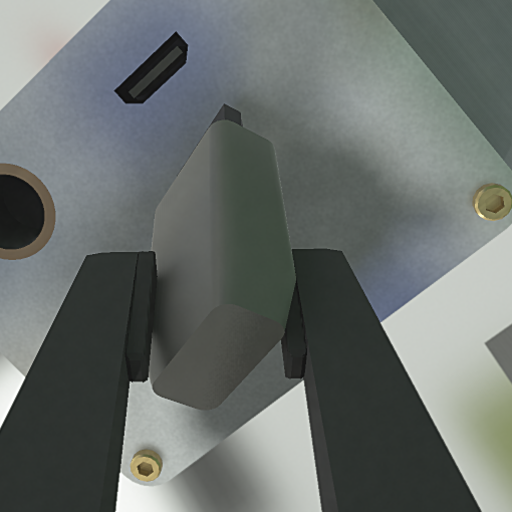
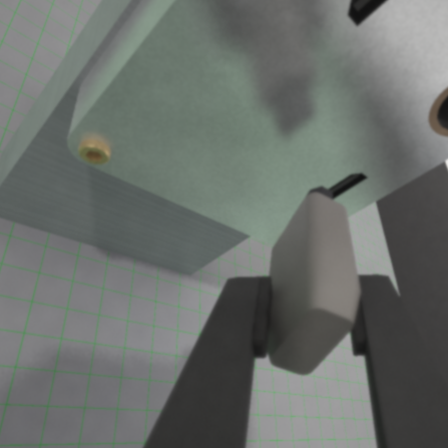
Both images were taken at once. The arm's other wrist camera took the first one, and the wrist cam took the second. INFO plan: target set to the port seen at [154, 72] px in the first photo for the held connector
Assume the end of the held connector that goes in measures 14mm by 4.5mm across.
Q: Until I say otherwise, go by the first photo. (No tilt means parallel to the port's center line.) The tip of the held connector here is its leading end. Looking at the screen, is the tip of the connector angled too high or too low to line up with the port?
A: Too high

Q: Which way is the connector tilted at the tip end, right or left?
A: Left

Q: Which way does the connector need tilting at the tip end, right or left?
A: Right

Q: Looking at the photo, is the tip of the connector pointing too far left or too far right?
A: It's pointing too far left.

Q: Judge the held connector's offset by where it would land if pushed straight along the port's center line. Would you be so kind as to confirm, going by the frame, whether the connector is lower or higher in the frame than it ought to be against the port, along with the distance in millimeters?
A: Lower, 10.1 mm

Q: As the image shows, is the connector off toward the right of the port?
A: Yes

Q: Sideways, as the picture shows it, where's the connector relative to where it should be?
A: Too far right

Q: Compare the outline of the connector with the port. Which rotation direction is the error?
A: Counterclockwise
